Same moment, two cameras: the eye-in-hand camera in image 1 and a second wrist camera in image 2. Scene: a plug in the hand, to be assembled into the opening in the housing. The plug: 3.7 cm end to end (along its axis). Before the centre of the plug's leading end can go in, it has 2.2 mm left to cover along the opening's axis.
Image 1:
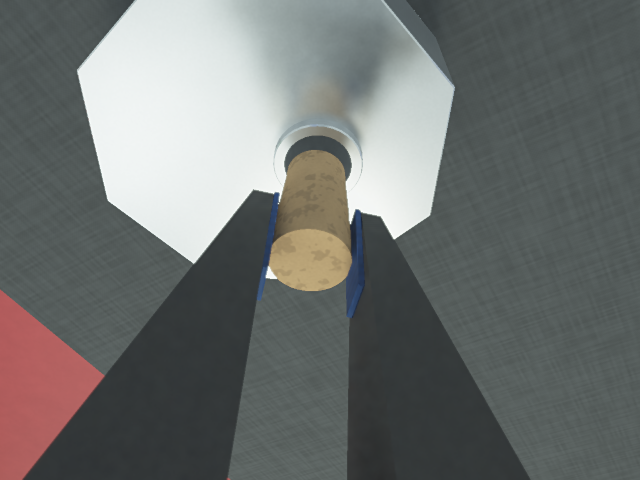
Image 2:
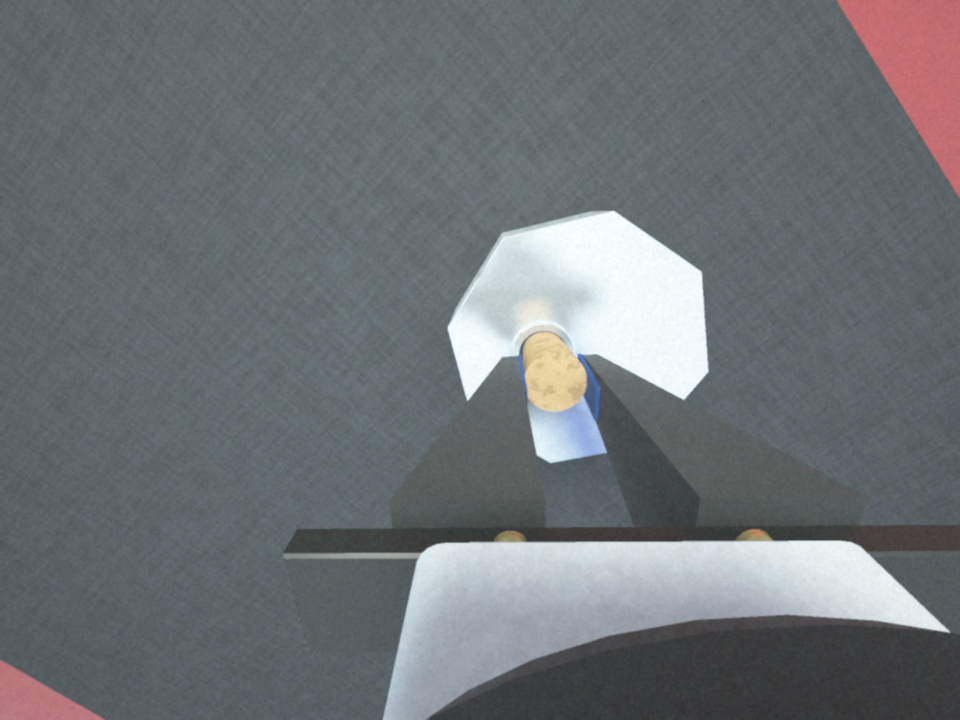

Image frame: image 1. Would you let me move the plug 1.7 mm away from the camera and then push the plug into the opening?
Not yet. That move goes the wrong way. Swing the plug's rear end 3 degrees toward the camera, pivoting on its tip. Move the plug 1.7 mm toward the camera. Then slide it straight in.
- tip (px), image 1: (316, 174)
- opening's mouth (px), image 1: (317, 165)
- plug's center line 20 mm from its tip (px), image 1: (313, 217)
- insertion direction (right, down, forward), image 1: [0.03, -0.62, 0.79]
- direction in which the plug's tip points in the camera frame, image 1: [0.04, -0.65, 0.76]
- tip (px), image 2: (543, 352)
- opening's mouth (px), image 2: (543, 354)
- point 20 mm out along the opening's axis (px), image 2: (548, 371)
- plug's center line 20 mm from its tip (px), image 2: (549, 366)
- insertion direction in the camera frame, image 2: [0.04, -0.33, 0.94]
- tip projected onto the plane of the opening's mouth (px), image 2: (543, 350)
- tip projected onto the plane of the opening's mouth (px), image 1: (316, 170)

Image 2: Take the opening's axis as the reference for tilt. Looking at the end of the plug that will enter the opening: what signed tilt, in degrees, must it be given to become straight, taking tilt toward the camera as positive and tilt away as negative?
3°

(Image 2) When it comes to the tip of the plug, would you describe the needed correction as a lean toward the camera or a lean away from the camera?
Toward

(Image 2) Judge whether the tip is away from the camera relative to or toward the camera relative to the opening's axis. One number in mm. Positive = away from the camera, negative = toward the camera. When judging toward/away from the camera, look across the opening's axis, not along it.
-1.6

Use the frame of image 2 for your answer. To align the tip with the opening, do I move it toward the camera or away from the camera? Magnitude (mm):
1.6 mm away
